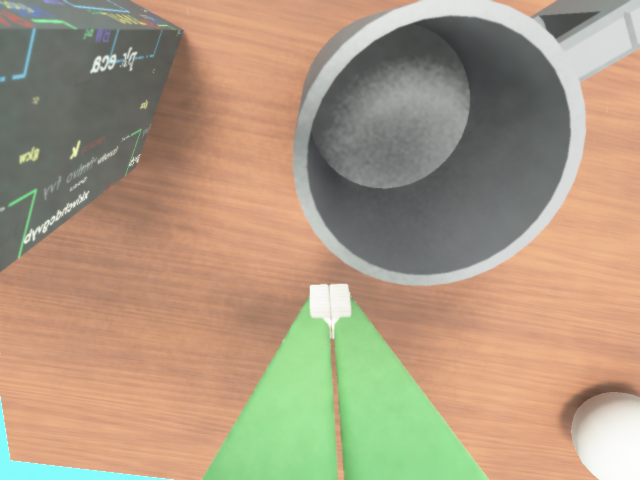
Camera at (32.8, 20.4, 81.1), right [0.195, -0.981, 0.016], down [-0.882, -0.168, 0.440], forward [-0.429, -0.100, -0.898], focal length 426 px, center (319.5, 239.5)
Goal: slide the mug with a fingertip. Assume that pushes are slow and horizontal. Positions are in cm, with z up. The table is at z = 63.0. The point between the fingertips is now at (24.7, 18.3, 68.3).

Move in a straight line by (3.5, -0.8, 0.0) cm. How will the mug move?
It slides along with almost no turn.

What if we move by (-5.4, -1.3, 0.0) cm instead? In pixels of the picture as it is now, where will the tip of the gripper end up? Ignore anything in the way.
(332, 406)

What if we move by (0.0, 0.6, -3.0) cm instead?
(313, 250)

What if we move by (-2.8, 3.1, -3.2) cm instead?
(244, 294)

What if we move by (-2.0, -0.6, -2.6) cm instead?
(330, 299)
